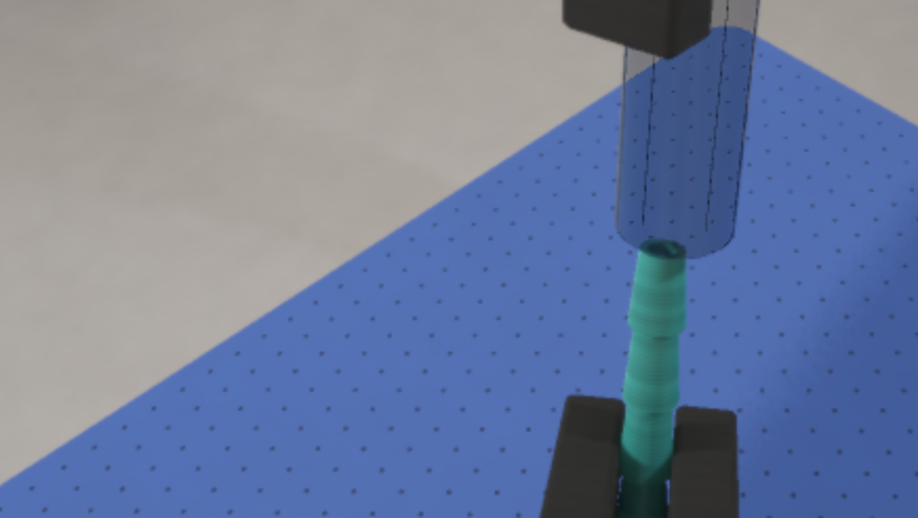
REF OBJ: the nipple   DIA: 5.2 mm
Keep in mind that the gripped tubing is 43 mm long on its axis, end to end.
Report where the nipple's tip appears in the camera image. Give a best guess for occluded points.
x=662, y=248
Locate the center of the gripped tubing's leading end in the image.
x=674, y=227
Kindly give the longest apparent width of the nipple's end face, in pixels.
46 px
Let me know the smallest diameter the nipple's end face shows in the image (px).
19 px
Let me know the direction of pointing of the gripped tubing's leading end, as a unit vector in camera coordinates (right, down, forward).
[-0.04, 0.89, 0.46]
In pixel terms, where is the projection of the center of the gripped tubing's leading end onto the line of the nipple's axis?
x=664, y=230
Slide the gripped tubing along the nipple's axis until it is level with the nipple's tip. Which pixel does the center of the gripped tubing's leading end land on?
x=672, y=245
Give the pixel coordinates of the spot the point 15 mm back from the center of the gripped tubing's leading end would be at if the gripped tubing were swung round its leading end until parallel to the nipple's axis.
x=687, y=60
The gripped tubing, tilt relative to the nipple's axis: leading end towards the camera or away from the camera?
away
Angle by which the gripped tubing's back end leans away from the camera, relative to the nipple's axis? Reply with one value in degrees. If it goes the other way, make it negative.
-9
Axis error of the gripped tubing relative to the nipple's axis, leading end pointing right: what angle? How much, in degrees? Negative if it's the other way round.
0
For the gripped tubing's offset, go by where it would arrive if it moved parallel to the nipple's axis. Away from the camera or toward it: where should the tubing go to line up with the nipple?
Toward it
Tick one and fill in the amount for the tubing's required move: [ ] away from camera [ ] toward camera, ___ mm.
Toward camera, 1 mm
